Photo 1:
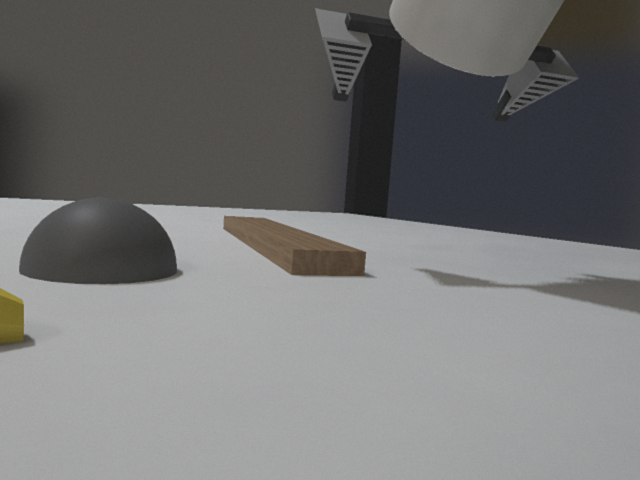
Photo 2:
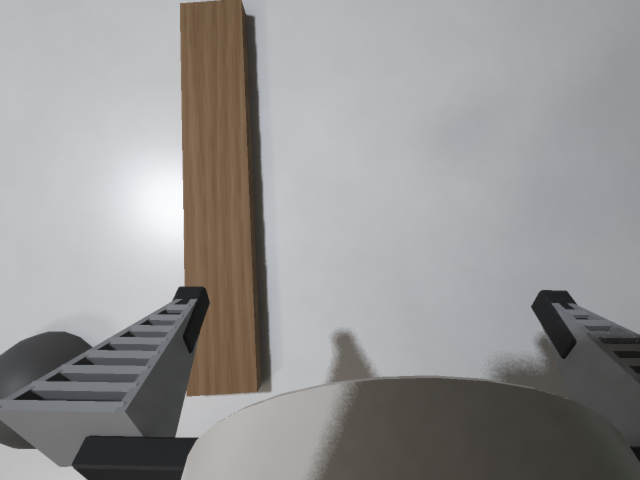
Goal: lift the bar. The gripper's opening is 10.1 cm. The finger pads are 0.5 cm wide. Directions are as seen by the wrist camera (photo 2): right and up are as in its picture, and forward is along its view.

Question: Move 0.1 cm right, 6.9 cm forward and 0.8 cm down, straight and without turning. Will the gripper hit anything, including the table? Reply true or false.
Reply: false

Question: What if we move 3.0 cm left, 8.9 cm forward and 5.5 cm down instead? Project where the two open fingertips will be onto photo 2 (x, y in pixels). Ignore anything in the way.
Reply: (206, 366) and (383, 369)

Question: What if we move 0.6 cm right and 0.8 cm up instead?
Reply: (228, 269) and (555, 272)
